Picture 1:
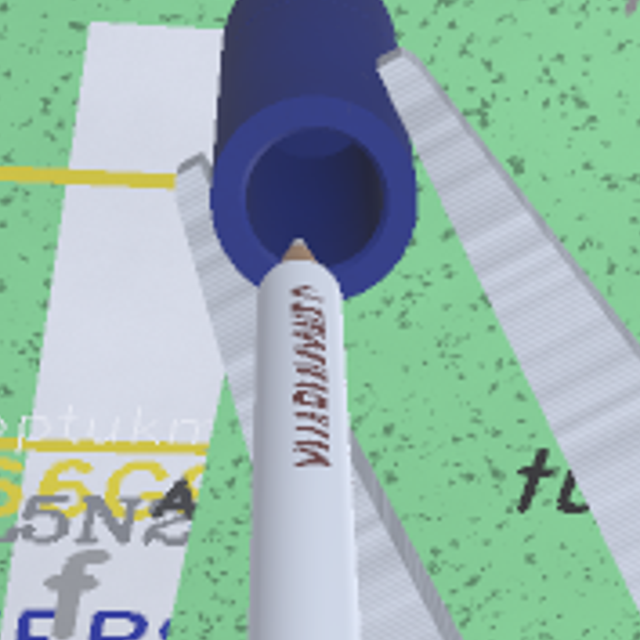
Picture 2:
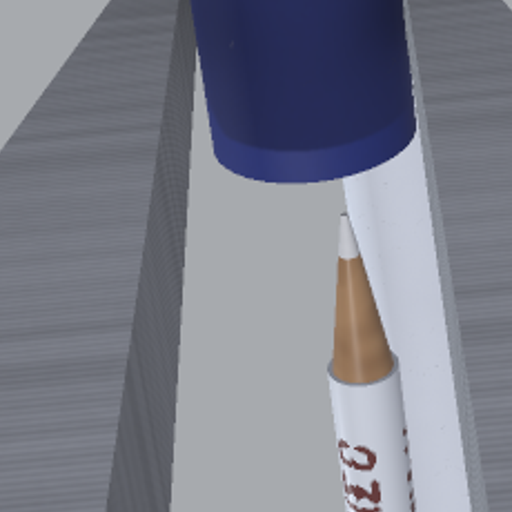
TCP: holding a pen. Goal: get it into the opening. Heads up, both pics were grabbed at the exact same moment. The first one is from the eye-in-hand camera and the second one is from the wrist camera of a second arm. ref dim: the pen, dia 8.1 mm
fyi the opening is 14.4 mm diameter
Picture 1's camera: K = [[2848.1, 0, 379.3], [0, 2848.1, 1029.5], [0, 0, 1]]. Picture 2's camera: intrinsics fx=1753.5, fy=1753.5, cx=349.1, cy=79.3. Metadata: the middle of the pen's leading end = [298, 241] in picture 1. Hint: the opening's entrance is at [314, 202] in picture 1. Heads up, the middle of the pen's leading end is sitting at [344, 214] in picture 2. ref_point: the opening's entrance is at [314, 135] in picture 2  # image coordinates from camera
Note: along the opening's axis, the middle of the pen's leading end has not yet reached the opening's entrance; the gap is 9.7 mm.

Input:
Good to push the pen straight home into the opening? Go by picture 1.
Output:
Yes. It's lined up and straight, so slide it straight in.
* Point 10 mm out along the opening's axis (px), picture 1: [315, 230]
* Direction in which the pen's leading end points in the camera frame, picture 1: [-0.03, -0.53, 0.85]
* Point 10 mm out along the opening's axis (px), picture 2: [325, 217]
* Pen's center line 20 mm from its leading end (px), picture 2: [363, 369]
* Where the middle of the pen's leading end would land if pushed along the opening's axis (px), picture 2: [334, 134]
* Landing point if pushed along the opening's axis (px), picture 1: [298, 214]
